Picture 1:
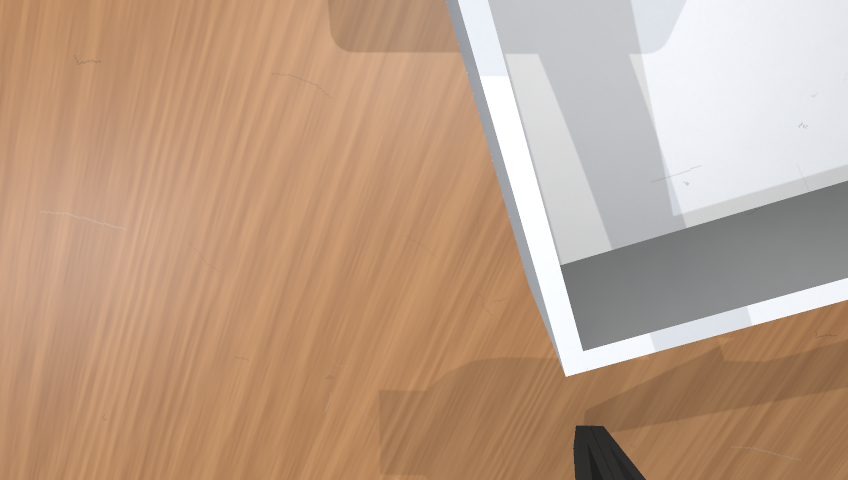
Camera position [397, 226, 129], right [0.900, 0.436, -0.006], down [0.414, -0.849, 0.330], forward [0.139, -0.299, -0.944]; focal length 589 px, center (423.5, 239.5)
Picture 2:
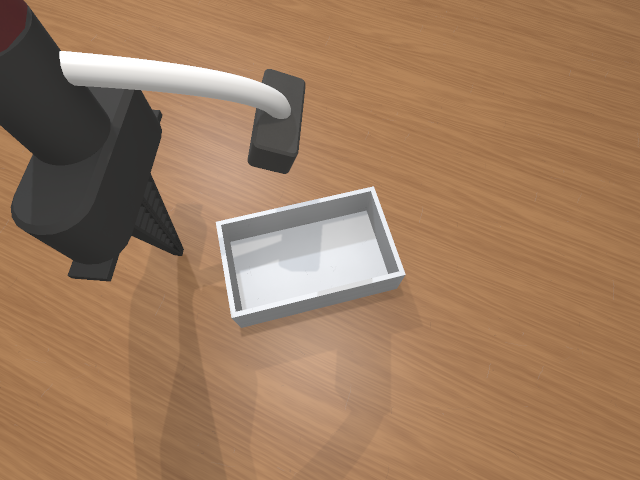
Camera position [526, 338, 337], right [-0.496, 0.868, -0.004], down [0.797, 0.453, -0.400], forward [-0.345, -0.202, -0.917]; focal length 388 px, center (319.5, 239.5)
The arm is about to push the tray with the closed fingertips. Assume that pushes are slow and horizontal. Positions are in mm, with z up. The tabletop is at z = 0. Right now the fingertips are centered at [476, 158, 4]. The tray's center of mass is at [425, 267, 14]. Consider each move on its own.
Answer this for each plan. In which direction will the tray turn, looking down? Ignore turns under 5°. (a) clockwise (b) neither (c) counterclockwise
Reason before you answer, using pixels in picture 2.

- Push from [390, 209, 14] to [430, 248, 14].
Center of mass: [308, 258]
Path: [275, 200] to [287, 253]
Looking along the push, its line passes 17 mm right of the center of mass.
Pushing on the right turns it counterclockwise.
Answer: c

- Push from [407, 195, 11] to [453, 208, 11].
Center of mass: [308, 258]
Path: [253, 209] to [236, 255]
Looking along the push, its line passes 64 mm right of the center of mass.
Pushing on the right turns it counterclockwise.
Answer: c

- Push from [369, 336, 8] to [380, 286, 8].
Center of mass: [308, 258]
Path: [404, 246] to [351, 231]
Looking along the push, its line passes 39 mm right of the center of mass.
Pushing on the right turns it counterclockwise.
Answer: c

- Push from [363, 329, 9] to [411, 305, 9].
Center of mass: [308, 258]
Path: [400, 237] to [353, 268]
Looking along the push, its line passes 29 mm left of the center of mass.
Pushing on the left turns it clockwise.
Answer: a

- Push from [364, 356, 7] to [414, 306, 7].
Center of mass: [308, 258]
Path: [426, 252] to [353, 272]
Looking along the push, its line passes 21 mm left of the center of mass.
Pushing on the left turns it clockwise.
Answer: a

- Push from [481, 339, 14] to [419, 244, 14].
Center of mass: [308, 258]
Path: [351, 357] to [290, 241]
Looking along the push, its line passes 7 mm left of the center of mass.
Pushing on the left turns it clockwise.
Answer: a
